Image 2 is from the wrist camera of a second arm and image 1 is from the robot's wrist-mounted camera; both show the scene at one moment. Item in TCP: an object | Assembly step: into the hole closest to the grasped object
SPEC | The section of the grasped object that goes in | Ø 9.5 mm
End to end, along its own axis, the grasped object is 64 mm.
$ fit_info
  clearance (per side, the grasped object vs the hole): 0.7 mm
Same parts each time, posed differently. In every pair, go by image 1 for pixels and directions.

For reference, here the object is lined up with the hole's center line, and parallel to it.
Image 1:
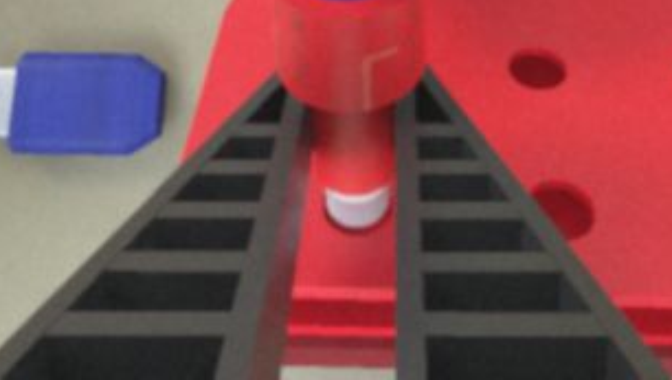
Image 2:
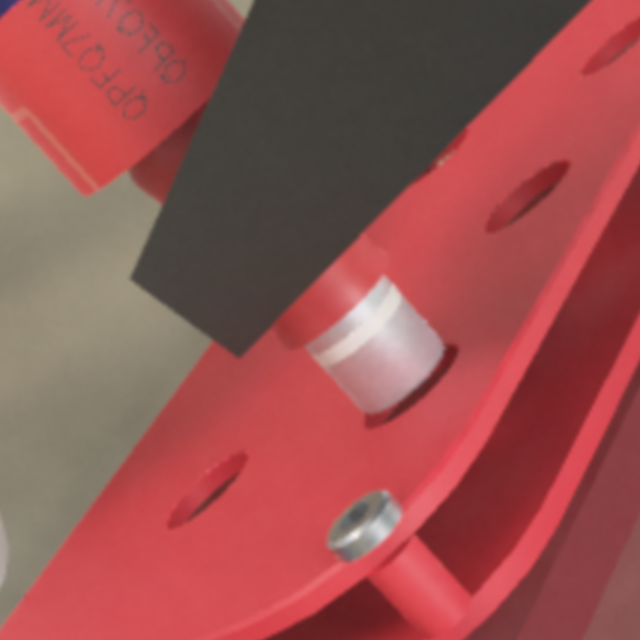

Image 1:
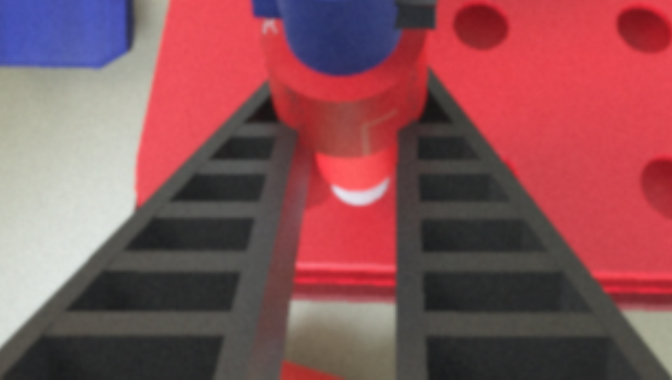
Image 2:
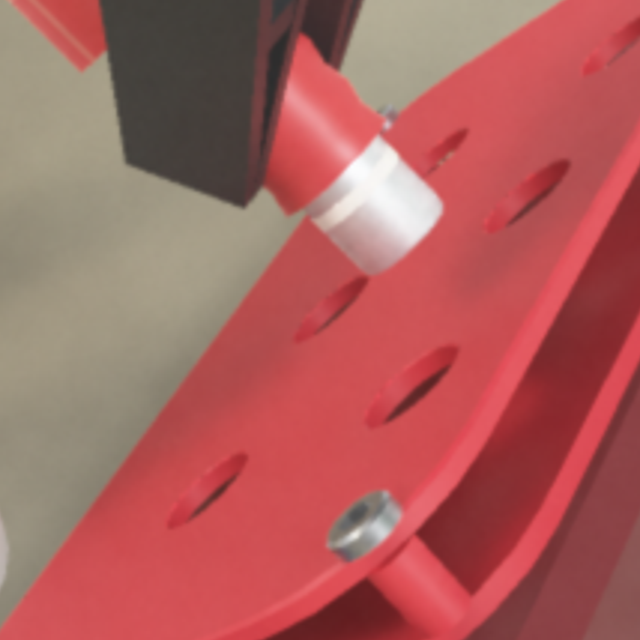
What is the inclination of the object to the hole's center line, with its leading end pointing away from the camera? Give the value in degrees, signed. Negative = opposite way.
-4
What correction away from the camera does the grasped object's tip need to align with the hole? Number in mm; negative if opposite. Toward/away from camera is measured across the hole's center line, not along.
5
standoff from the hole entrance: 9 mm

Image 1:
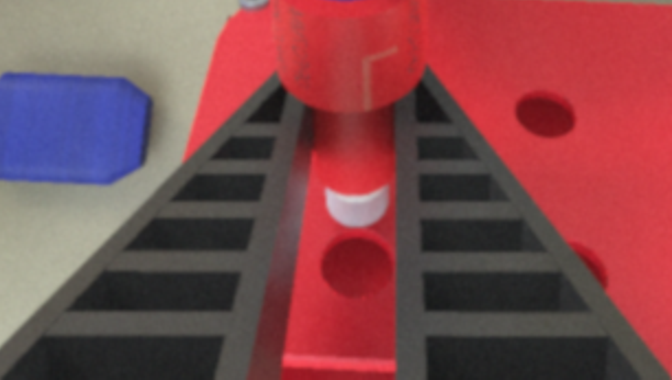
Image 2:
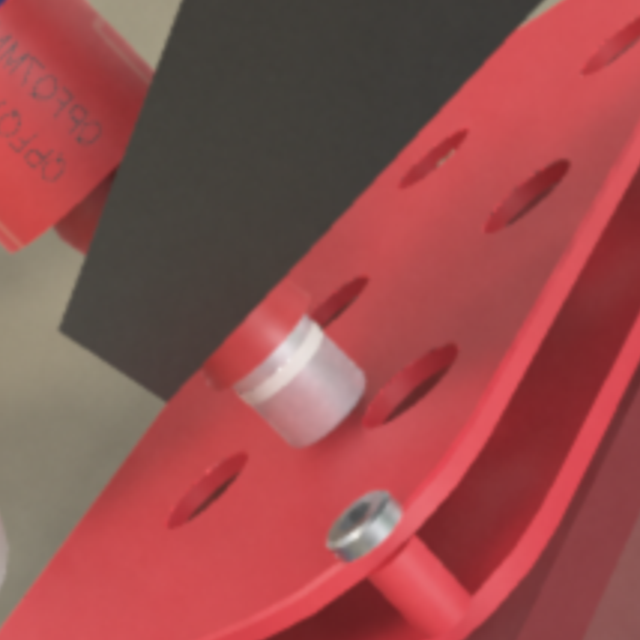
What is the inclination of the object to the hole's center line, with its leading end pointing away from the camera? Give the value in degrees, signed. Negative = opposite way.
-1
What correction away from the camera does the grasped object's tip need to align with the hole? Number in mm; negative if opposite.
-9
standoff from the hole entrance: 1 mm

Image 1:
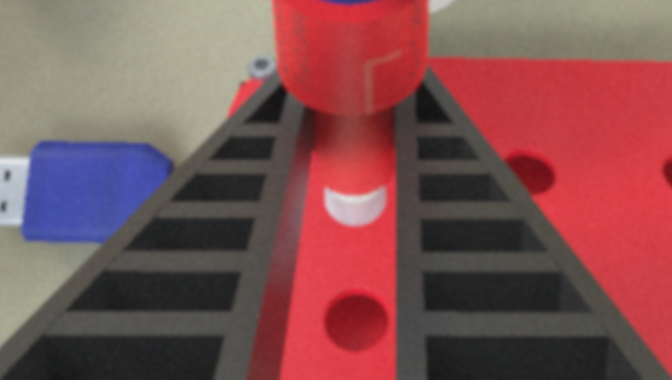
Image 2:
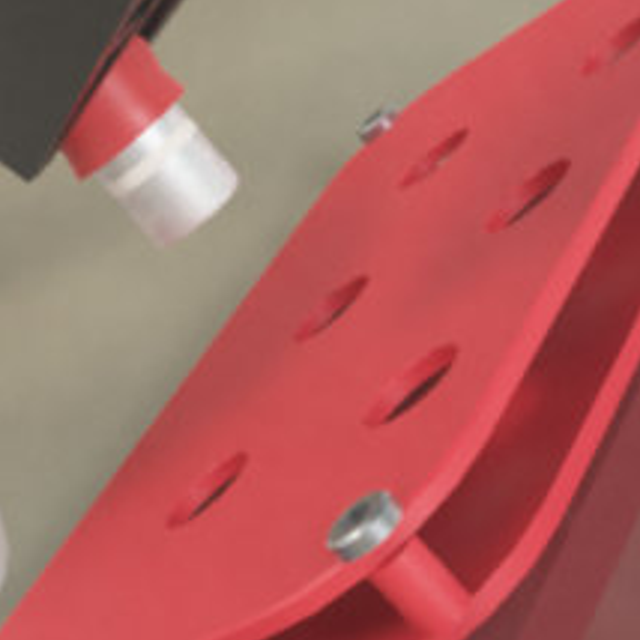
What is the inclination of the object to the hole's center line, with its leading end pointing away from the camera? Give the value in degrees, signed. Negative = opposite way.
1
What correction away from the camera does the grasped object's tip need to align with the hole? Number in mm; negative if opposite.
-5
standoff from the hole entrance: 24 mm

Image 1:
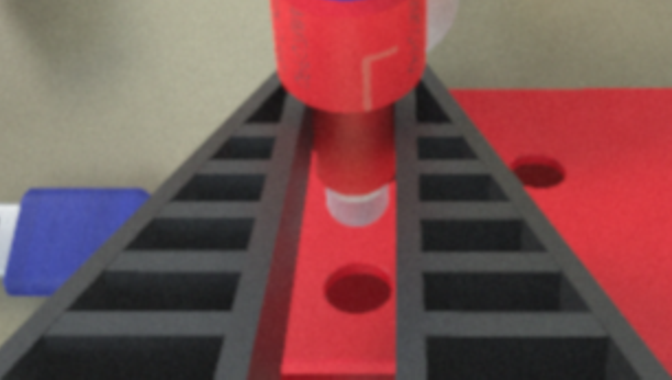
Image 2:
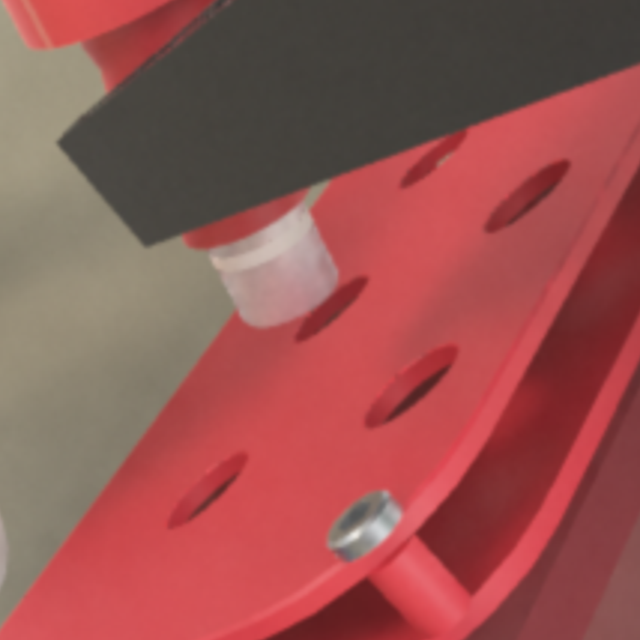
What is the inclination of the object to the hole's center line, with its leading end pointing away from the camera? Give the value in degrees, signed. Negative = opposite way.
18
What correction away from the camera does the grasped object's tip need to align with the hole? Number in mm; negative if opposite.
-4
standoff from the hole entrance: 13 mm
